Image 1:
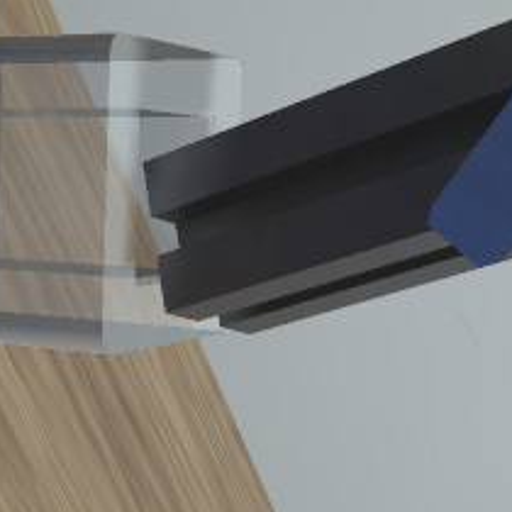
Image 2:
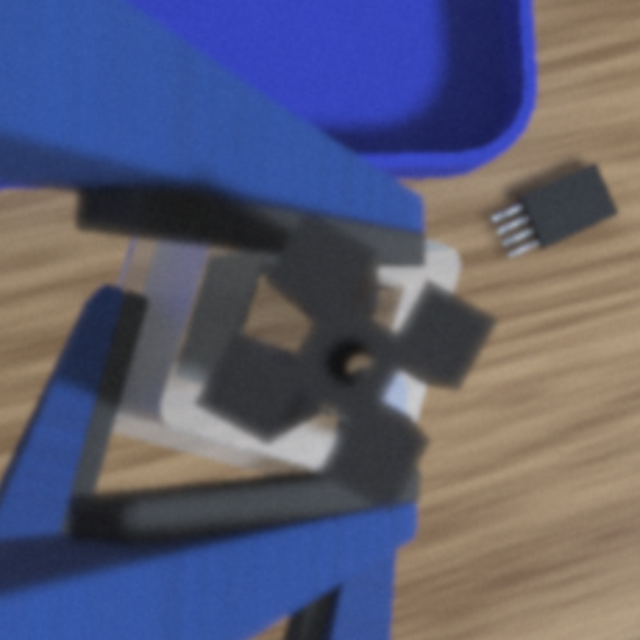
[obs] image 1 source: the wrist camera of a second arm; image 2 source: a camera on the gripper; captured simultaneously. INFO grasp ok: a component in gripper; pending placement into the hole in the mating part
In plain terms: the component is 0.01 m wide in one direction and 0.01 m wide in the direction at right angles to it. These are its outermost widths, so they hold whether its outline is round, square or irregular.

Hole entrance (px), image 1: (178, 194)
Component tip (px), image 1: (197, 250)
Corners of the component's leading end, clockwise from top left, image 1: (142, 162), (225, 194), (249, 334), (165, 313)
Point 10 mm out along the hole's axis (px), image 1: (320, 198)
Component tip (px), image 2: (362, 369)
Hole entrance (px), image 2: (316, 333)
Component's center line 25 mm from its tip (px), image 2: (357, 366)
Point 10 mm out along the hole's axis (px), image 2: (358, 332)
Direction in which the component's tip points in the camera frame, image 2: [-0.09, 0.02, 1.00]
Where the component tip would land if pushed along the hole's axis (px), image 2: (352, 368)
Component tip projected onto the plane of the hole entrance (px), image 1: (164, 248)
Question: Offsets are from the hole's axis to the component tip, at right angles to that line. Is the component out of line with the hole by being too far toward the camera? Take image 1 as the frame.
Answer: Yes
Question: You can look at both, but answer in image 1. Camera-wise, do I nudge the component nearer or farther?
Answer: farther
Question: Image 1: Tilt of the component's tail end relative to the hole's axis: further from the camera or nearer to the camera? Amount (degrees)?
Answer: 5 degrees nearer
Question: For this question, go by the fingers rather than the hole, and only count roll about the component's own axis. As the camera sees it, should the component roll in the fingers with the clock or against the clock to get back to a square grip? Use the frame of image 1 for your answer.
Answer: against the clock
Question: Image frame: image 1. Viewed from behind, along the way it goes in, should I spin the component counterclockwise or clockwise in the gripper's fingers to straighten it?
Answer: counterclockwise
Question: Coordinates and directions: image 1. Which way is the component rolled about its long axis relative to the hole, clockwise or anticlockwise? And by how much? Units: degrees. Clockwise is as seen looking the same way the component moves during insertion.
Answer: 13 degrees clockwise
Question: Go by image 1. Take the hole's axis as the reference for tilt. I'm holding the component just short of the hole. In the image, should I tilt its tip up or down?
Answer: Up
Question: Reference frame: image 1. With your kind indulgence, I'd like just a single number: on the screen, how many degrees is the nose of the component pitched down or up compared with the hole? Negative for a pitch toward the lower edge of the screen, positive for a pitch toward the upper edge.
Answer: -19°
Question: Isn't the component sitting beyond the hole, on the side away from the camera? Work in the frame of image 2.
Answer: Yes
